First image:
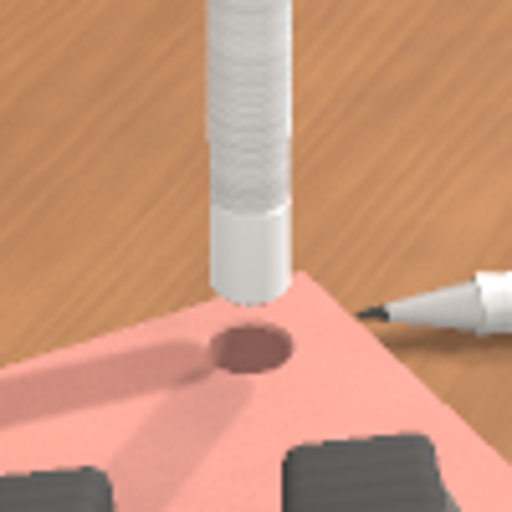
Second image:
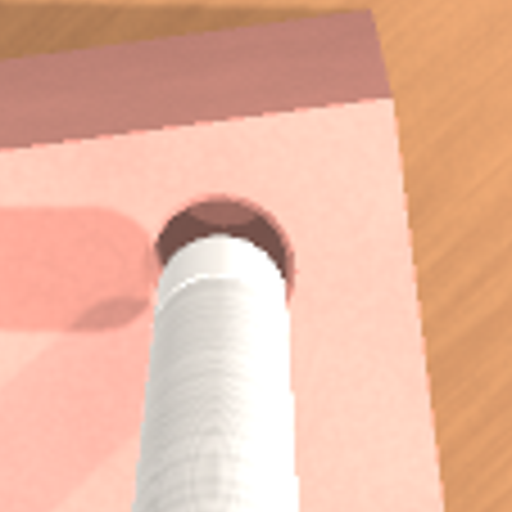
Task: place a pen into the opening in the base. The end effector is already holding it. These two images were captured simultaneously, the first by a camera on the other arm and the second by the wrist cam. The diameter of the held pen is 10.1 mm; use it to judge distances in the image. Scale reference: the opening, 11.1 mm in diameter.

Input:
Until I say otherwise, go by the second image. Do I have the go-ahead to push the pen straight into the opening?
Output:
Yes. It's lined up and straight, so guide it straight in.
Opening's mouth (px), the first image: (247, 346)
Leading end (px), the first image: (249, 288)
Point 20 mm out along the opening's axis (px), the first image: (246, 216)
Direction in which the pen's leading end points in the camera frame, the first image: [-0.03, 0.76, 0.65]
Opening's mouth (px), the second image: (219, 270)
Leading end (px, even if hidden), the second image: (221, 297)
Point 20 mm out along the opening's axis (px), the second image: (215, 330)
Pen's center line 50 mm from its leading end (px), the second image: (215, 485)
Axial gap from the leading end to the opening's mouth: 9.2 mm
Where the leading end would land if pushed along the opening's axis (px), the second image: (222, 270)
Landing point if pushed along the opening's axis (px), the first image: (250, 346)
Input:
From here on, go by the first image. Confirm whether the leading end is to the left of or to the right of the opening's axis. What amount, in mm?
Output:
Right, 0.3 mm
